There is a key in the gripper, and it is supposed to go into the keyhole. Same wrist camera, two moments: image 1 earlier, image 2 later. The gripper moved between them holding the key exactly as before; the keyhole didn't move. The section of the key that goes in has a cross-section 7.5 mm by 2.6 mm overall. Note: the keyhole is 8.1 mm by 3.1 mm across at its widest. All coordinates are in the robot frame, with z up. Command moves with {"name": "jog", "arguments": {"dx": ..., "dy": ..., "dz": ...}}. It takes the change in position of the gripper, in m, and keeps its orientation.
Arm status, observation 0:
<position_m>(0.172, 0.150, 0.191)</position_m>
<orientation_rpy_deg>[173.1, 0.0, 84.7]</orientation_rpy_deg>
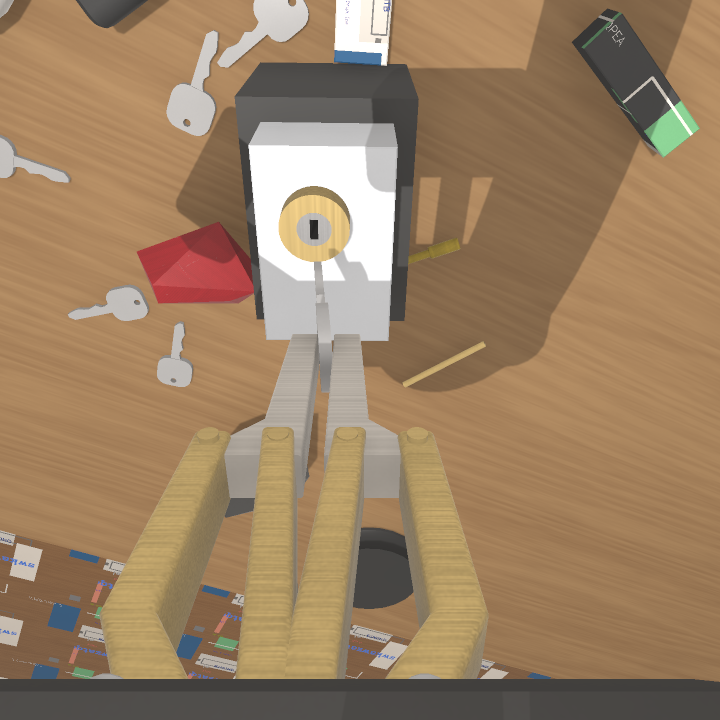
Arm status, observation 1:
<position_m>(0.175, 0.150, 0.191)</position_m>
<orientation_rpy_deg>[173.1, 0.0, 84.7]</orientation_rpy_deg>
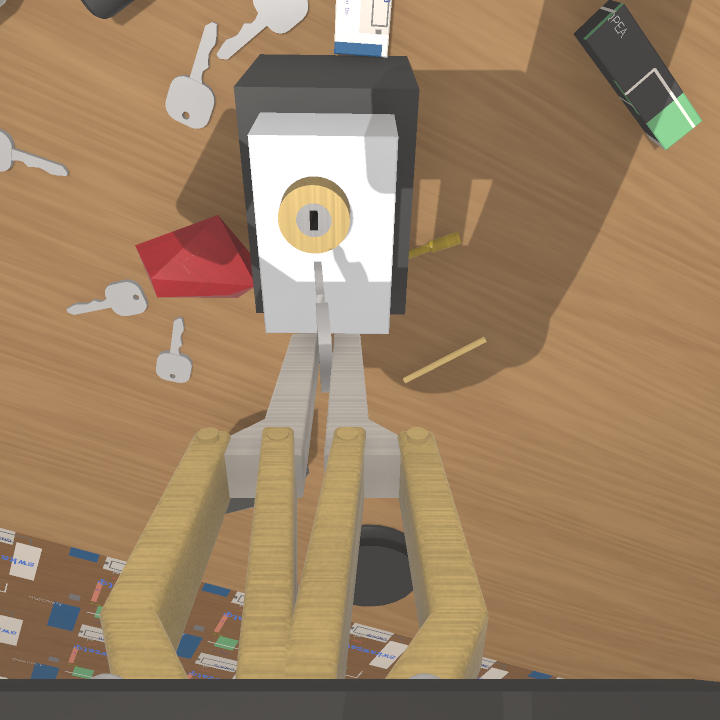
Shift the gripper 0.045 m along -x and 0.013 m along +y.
{"name": "jog", "arguments": {"dx": -0.045, "dy": 0.013, "dz": 0.000}}
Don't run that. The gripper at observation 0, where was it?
(0.172, 0.150, 0.191)
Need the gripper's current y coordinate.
0.150 m
